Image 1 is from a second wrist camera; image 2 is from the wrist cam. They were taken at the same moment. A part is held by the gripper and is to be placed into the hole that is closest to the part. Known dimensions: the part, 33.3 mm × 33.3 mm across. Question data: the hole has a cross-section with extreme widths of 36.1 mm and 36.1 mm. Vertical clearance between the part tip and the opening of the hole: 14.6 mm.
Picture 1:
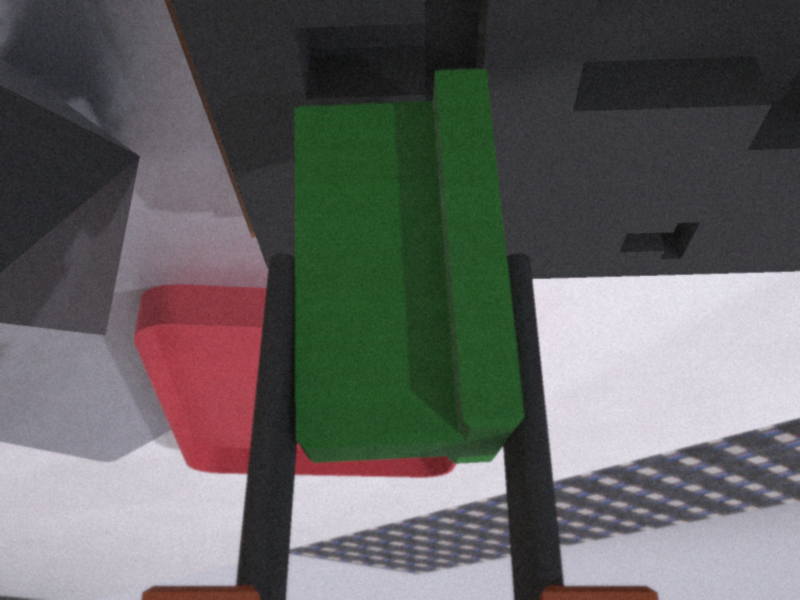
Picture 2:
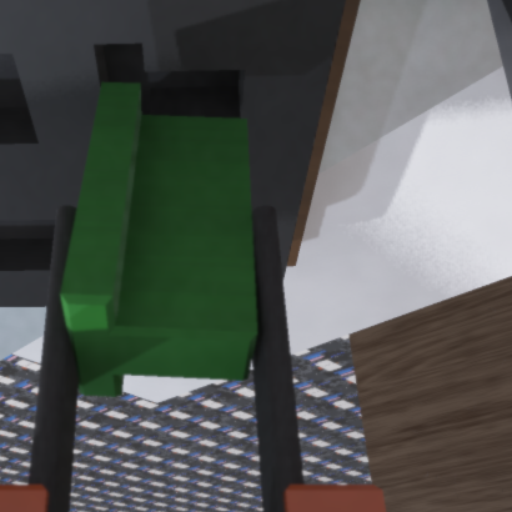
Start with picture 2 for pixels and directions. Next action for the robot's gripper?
Swing the part's rear end 2° to the right and 8° away from the viewer, pivoting on its tip. Roll it 2° anticlockwise, as seen from its rear end. Then slide it straight in.
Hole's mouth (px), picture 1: [391, 62]
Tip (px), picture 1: [388, 123]
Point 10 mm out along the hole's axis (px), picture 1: [392, 100]
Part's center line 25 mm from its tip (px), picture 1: [394, 243]
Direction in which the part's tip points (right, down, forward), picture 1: [-0.05, -0.93, 0.35]
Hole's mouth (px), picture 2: [172, 99]
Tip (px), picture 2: [175, 139]
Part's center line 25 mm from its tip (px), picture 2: [170, 213]
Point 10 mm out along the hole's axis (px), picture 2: [172, 127]
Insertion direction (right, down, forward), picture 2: [0.01, -0.84, 0.55]
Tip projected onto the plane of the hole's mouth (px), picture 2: [175, 96]
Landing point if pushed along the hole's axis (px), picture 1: [388, 65]
